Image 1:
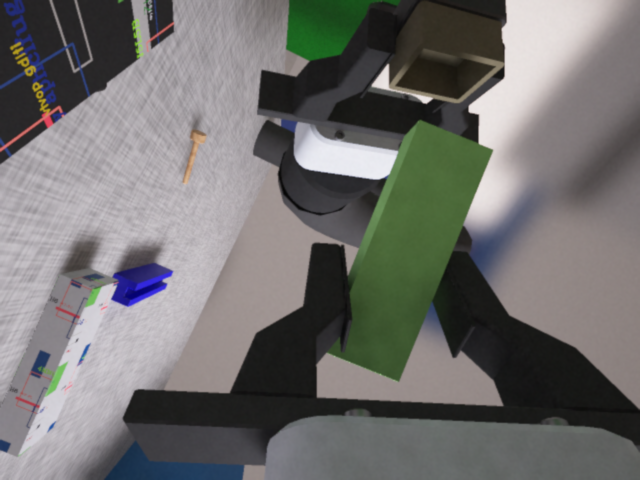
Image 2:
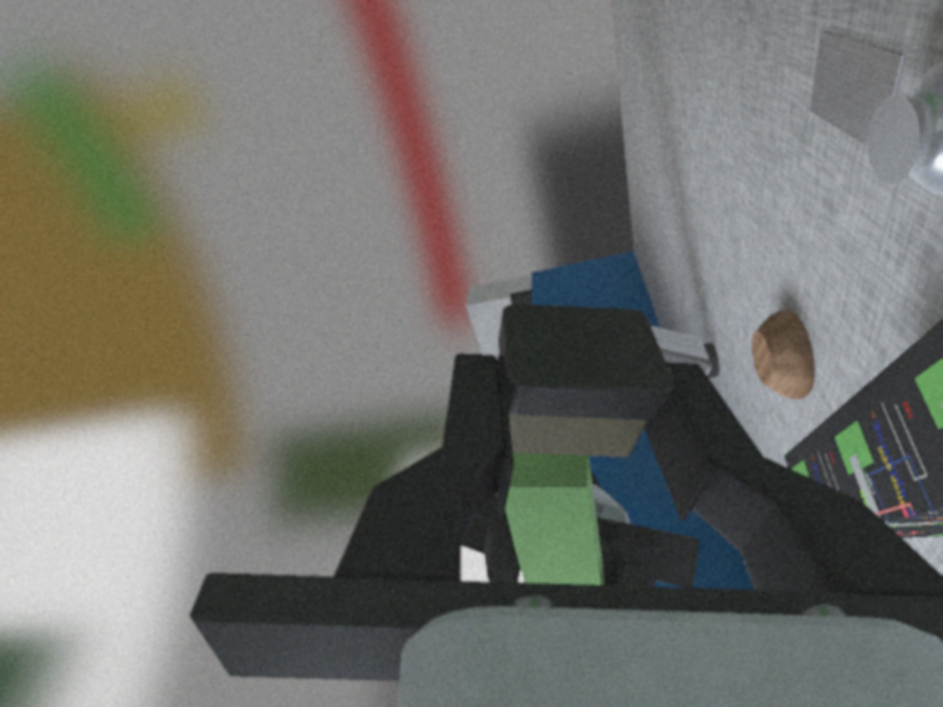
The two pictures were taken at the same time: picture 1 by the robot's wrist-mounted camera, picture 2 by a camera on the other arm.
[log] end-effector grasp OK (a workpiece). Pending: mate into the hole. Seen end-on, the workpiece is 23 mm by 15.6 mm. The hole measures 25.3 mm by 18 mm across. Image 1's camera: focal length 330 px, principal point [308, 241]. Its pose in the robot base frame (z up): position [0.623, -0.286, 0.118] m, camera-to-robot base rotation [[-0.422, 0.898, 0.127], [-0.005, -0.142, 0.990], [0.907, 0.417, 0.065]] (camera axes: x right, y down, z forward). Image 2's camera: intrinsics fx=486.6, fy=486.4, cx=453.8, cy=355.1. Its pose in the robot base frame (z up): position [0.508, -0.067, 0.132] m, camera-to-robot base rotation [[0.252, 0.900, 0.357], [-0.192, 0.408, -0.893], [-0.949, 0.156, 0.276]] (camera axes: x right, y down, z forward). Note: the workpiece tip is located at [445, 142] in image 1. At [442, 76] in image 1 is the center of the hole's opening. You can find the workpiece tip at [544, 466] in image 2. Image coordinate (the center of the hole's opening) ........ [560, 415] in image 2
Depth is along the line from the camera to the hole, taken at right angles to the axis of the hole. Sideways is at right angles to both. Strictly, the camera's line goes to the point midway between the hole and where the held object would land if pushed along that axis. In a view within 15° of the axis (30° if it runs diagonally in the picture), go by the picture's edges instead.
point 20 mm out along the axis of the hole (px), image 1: [444, 132]
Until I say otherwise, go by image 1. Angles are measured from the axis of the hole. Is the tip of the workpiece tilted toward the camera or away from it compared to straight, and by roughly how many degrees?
Toward the camera, 3°
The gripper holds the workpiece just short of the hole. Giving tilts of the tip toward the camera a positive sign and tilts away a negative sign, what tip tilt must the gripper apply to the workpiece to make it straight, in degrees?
-3°
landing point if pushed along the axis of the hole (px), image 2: [562, 410]
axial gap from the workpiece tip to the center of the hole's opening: 24.4 mm
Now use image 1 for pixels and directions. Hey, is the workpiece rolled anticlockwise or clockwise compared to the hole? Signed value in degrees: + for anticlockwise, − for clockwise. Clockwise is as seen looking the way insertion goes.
11
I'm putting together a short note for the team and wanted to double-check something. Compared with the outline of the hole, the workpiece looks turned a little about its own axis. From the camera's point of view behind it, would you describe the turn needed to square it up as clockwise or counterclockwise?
Clockwise
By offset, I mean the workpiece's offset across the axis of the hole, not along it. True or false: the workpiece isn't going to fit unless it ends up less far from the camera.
False
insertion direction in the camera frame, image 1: [0.05, -0.98, 0.18]
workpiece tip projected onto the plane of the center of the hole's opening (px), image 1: [444, 72]
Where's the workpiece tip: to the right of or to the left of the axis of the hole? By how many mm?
0.4 mm right
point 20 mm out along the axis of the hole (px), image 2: [545, 462]
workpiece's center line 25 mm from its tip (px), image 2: [556, 527]
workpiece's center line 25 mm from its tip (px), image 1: [415, 217]
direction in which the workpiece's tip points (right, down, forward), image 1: [0.37, -0.93, -0.01]
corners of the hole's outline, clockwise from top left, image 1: [423, 48], [496, 66], [458, 99], [394, 86]
